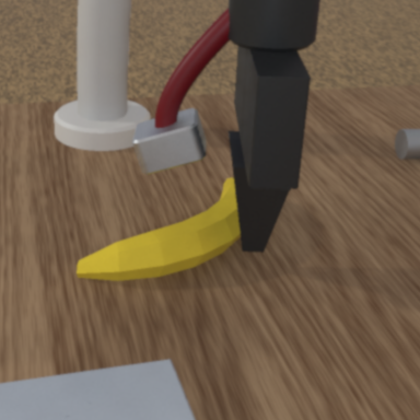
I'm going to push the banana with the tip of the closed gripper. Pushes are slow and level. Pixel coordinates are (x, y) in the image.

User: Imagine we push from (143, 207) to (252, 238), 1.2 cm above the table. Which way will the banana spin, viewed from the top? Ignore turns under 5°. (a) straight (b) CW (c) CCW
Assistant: b
